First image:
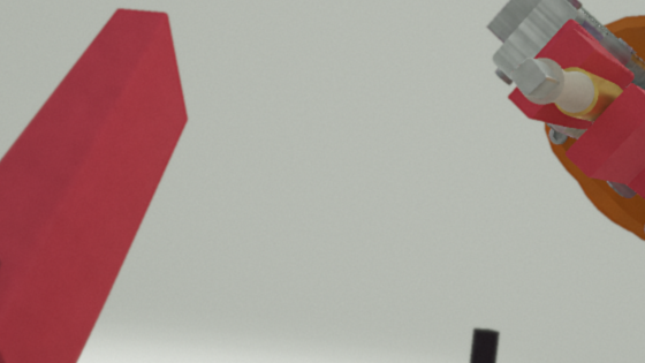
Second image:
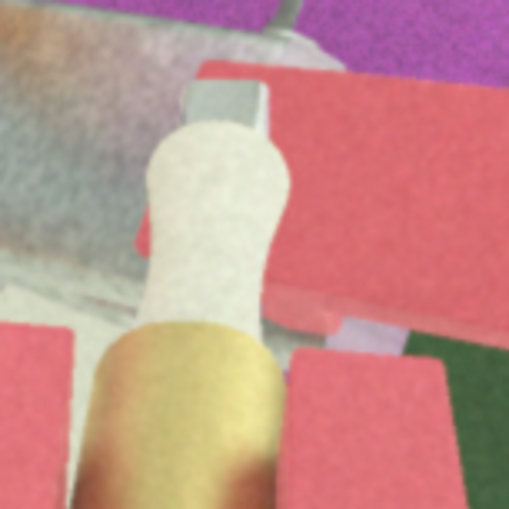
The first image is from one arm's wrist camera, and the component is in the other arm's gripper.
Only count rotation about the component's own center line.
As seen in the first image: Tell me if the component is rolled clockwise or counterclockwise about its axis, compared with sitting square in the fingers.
clockwise
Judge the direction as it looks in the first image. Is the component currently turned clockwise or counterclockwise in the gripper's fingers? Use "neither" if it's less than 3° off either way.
clockwise
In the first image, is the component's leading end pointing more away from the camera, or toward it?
toward
